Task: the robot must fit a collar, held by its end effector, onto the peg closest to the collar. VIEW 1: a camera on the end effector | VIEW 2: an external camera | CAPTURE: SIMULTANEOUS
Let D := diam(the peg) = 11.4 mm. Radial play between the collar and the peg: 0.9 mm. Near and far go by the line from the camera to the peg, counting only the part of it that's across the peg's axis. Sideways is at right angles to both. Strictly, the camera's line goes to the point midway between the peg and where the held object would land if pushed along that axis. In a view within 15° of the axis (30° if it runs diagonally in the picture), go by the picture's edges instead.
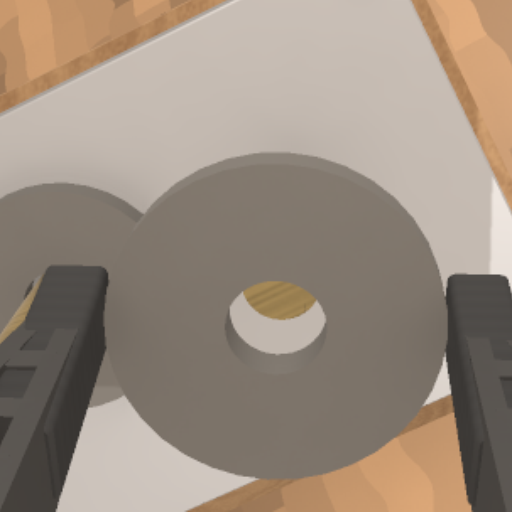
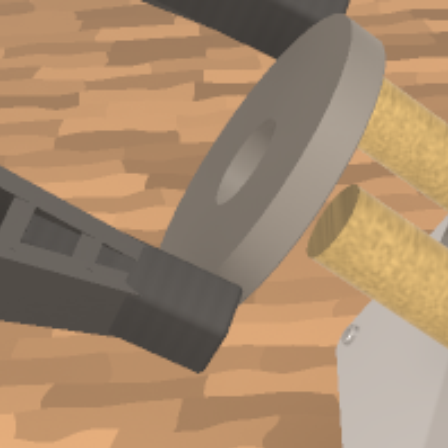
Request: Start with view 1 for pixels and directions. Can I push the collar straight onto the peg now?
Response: Yes. It's lined up and straight, so slide it straight on.
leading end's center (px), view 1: [278, 309]
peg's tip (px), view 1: [281, 283]
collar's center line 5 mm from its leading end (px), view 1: [276, 326]
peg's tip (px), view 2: [332, 221]
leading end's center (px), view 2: [279, 184]
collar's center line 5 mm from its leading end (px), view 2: [248, 163]
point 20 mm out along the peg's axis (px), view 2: [210, 138]
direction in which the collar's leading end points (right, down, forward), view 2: [0.80, 0.47, 0.36]
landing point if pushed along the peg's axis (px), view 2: [332, 220]
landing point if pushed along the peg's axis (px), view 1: [281, 282]

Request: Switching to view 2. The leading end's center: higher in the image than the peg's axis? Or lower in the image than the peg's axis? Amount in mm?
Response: 0.0 mm

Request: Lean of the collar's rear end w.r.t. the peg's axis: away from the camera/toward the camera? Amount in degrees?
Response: 0°
